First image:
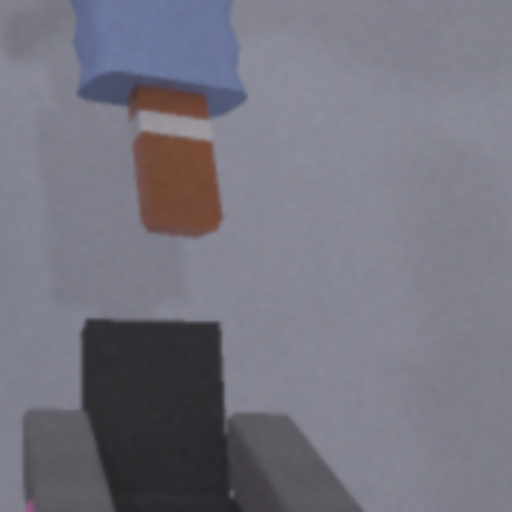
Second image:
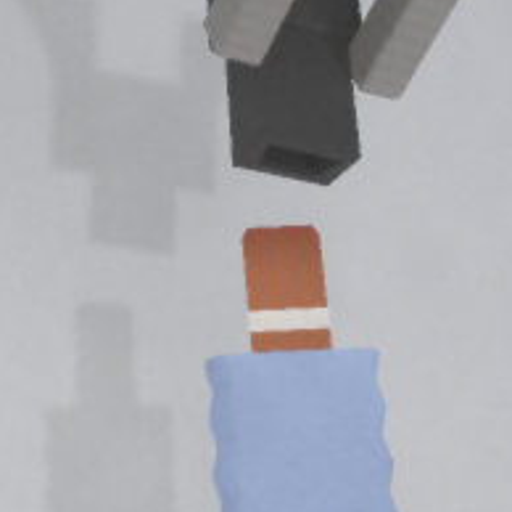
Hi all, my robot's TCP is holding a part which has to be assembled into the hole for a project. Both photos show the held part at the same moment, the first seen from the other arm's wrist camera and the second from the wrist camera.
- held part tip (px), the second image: (278, 230)
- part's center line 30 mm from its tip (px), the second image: (302, 473)
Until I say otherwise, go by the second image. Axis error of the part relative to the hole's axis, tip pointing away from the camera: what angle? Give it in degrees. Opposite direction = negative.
-5
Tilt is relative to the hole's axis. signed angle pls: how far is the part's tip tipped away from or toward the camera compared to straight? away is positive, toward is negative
-5°
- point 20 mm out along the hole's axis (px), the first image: (142, 152)
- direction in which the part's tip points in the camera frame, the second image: [-0.05, -0.93, 0.37]
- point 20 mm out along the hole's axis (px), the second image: (309, 305)
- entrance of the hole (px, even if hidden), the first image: (148, 328)
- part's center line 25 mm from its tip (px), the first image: (155, 31)
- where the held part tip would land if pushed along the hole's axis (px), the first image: (184, 328)
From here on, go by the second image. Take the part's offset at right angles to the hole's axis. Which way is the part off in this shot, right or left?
It's off to the left.
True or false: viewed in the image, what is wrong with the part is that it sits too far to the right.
False
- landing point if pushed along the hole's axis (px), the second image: (272, 155)
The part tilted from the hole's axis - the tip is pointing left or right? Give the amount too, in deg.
left, 1 deg
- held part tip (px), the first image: (179, 231)
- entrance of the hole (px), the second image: (296, 162)
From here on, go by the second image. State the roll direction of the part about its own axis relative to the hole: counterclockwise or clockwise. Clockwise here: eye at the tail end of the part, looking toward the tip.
counterclockwise
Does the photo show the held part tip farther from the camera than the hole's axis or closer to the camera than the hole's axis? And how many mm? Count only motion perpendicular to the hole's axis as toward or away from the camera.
closer, 2 mm
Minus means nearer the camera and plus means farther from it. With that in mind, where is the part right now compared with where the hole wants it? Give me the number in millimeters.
-2 mm
